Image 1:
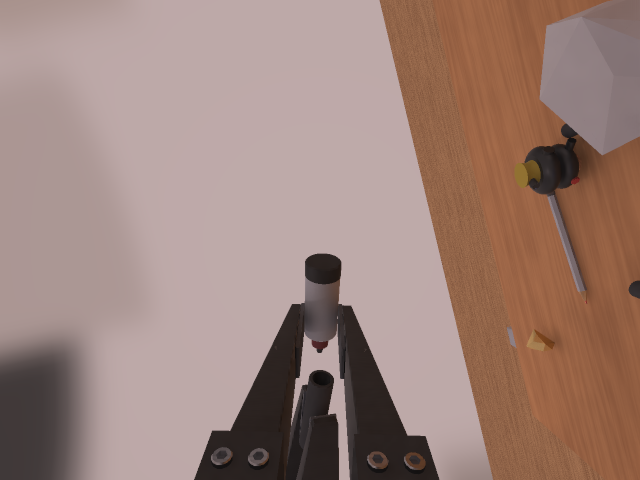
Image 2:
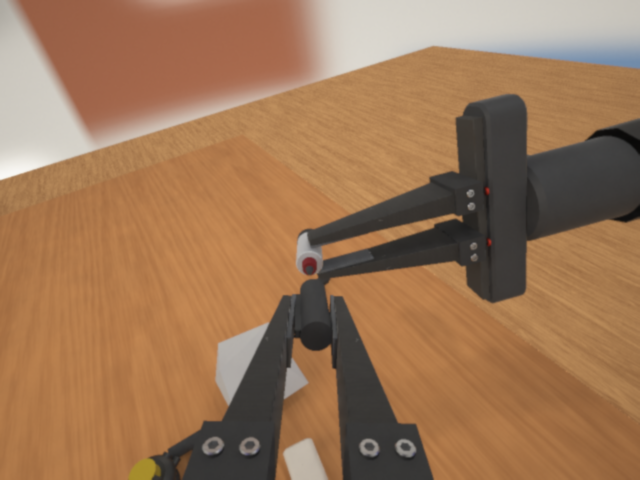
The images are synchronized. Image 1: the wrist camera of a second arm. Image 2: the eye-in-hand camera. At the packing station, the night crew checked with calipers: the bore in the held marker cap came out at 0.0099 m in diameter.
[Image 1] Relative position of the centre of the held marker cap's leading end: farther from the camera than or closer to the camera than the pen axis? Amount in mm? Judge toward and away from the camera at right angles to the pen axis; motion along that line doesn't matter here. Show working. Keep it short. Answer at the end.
Image 1: leading end at [321, 378], pen at [319, 351]
Image 2: leading end at [312, 290], pen at [309, 273]
Let g be the gap along the axis, d the offset away from image 1's camera, and s the offset to the right in image 1
s ≈ 1.8 mm
In image 1 it looks 13.6 mm out along the axis: 0.75 g - 0.66 d = 13.6
In image 2 it looks 1.4 mm across the axis (right is positive): -0.97 d + 0.23 s = 1.4
Solving: g = 17.2 mm, d = -1.0 mm
Final answer: 1.0 mm closer
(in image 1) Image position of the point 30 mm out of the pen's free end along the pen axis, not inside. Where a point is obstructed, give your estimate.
[317, 394]
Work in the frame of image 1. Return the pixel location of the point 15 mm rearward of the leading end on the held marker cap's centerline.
[317, 400]
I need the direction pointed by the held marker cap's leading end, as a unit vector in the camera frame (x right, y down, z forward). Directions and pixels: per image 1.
[0.13, -0.92, -0.37]
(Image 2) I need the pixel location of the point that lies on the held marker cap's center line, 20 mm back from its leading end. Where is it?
[314, 307]
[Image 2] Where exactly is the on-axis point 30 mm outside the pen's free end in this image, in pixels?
[309, 300]
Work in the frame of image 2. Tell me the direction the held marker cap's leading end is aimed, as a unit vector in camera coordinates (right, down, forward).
[-0.05, -0.27, 0.96]
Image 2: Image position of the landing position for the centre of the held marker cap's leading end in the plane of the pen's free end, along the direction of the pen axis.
[312, 275]
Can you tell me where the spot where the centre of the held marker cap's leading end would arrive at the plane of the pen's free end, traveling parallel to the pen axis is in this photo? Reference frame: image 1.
[322, 352]
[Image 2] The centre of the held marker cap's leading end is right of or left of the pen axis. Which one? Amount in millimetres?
1.4 mm right
